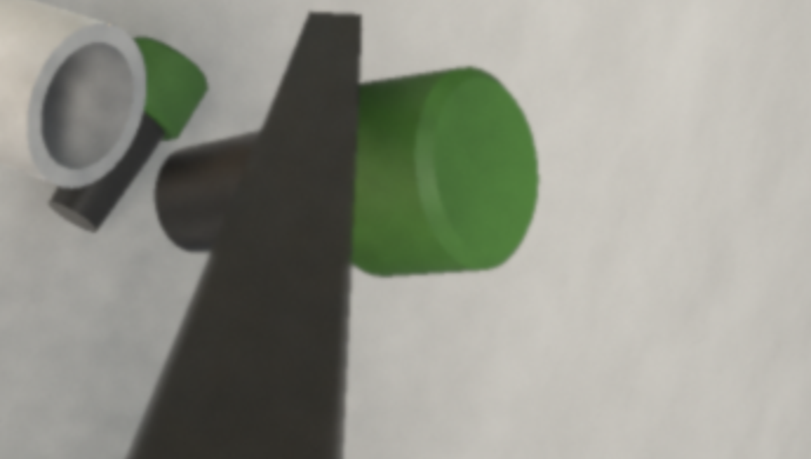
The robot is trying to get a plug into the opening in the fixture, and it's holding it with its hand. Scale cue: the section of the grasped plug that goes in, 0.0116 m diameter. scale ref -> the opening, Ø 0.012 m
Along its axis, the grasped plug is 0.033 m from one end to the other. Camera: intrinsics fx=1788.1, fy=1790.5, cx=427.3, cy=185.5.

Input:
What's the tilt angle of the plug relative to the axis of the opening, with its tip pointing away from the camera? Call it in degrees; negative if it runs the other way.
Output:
11
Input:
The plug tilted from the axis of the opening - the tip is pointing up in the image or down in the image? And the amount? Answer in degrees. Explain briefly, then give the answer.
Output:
Tip at [192, 199]
30 mm back along its center line: [461, 170]
If it were straight, that would be at [472, 301]
The difference has a component of 119.6 px up in the image
At about 12.42 px/mm, that's 119.6 / 12.42 = 9.6 mm
Its rear end leans asin(9.6 / 30) = 19° that way, so its tip points down in the image
Final answer: down, 19°
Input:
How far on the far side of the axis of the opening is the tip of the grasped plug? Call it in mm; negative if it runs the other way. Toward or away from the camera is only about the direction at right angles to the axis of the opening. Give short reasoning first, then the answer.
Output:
Tip at [192, 199], opening at [88, 106]
Gap along the axis ≈ 11.6 mm
Pushed straight in, it lands at [97, 165]
Its miss has a component of 28.8 px away from the camera
Scale that way ≈ 7.1 px/mm
Offset = 28.8 / 7.1 = 4.1 mm
Final answer: 4.1
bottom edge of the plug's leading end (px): [186, 251]
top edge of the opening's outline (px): [110, 44]
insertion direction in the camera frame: [-0.83, -0.27, 0.49]
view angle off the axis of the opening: 50°
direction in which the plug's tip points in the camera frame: [-0.79, 0.08, 0.60]
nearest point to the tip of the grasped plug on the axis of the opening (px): [185, 139]
